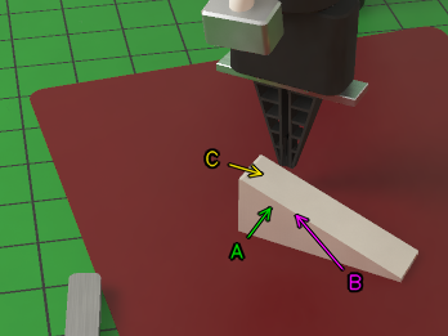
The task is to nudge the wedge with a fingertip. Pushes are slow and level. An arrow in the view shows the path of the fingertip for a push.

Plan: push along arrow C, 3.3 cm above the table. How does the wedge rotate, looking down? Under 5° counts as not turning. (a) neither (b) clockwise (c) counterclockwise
a
